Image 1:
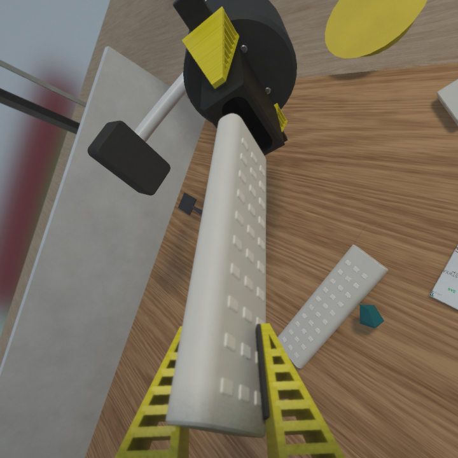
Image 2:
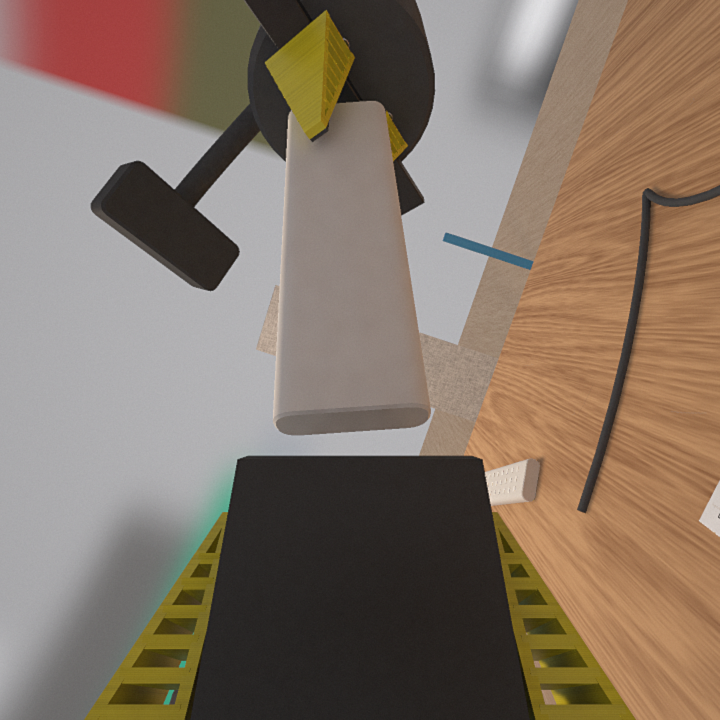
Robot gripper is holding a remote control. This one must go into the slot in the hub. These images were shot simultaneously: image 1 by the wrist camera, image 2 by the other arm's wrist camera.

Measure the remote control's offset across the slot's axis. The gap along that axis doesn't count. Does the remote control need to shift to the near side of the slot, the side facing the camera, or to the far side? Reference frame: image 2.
far
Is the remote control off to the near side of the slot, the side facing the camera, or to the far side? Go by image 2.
near
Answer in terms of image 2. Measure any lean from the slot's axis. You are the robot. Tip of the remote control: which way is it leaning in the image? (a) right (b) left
a
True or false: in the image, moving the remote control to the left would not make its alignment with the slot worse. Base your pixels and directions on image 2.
False
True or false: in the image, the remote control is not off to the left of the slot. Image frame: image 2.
False
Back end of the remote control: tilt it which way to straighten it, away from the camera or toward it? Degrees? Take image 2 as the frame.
Away from the camera, 6°
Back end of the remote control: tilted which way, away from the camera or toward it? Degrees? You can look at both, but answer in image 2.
Toward the camera, 6°
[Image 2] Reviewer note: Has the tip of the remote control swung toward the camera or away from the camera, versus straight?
The tip has swung 6° away from the camera.
